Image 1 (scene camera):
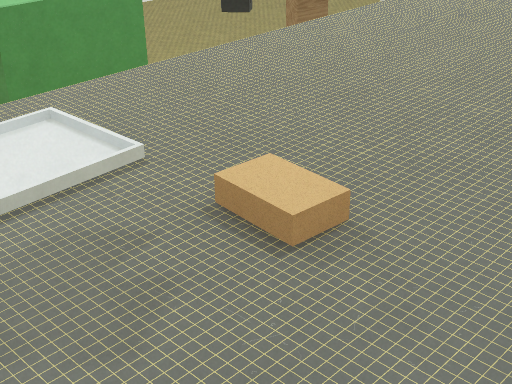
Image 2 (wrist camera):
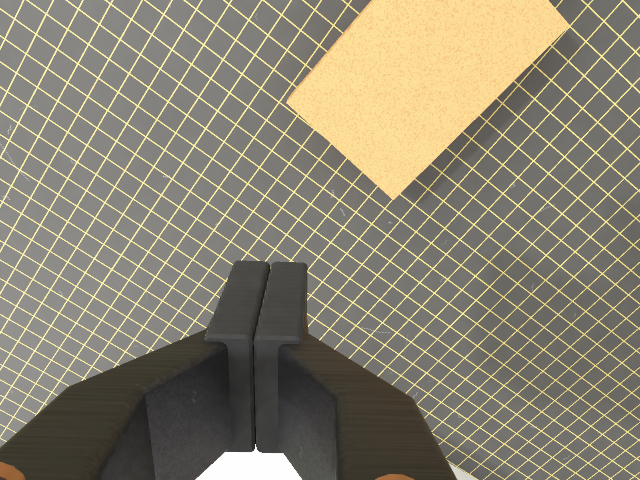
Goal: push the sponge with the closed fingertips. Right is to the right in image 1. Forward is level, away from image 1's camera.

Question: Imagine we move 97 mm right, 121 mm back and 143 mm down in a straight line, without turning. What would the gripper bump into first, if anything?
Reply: Nothing
